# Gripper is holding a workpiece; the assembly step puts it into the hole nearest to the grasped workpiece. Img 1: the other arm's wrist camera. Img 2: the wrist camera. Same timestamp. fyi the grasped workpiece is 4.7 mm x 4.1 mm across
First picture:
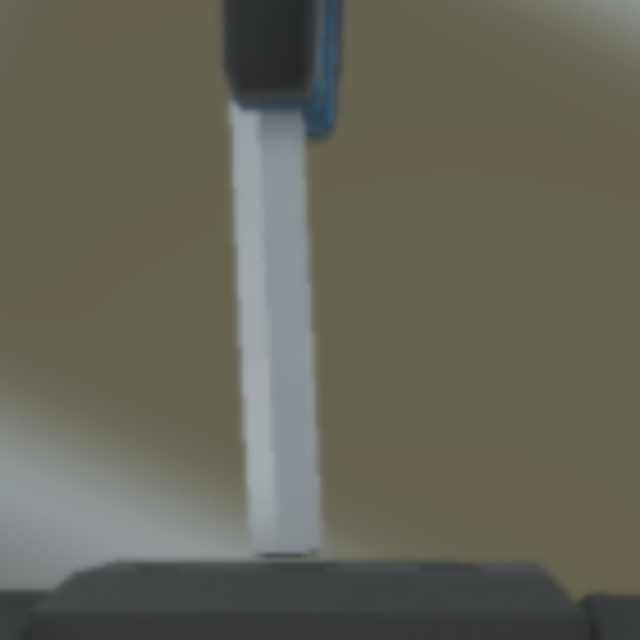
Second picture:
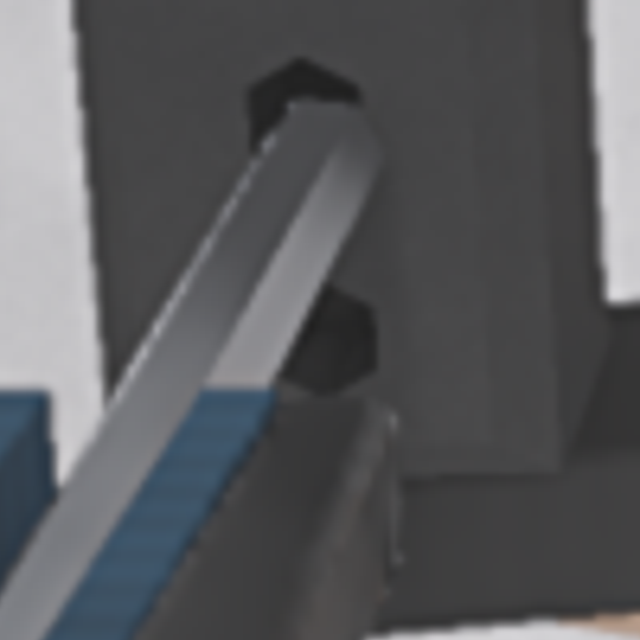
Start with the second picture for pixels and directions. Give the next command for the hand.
Tilt the workpiece's rear end 3° toward the top of the picture, pivoting on its tip. Roll it 22° clockwise, as seen from its rear end. Shift the workpiece 1.0 mm to the left and 1.0 mm toward the top of the picture. Then slide it straight in.
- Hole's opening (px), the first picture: (304, 566)
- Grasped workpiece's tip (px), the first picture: (287, 556)
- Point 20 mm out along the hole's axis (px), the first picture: (306, 255)
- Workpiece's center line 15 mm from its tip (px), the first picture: (275, 320)
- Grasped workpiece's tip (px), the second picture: (326, 148)
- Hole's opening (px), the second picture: (305, 118)
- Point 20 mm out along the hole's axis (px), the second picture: (169, 313)
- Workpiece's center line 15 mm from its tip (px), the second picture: (233, 314)
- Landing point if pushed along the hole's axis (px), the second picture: (330, 142)
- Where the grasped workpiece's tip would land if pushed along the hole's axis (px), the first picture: (287, 566)
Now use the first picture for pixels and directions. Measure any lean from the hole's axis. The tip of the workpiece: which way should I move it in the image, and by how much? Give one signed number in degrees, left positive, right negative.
3°
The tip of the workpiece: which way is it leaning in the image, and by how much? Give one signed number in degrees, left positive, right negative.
-3°
